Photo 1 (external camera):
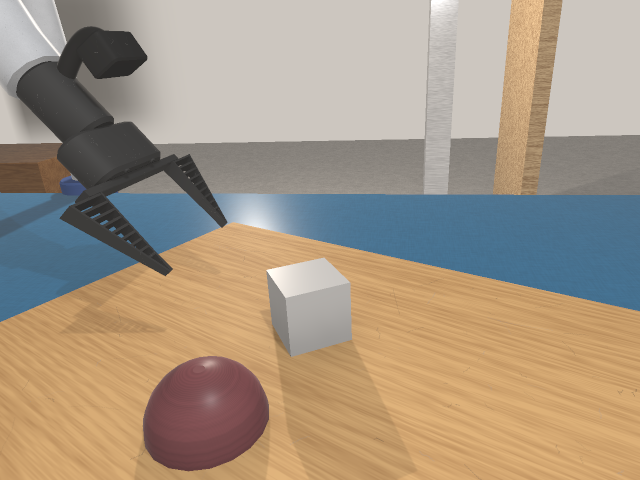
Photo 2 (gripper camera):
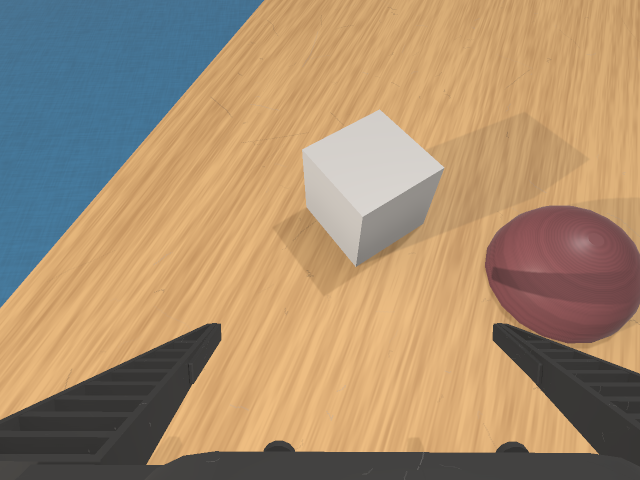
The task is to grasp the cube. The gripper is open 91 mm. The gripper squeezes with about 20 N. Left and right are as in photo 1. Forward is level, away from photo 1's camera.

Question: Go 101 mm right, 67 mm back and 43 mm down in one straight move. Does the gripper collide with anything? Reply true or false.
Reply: true
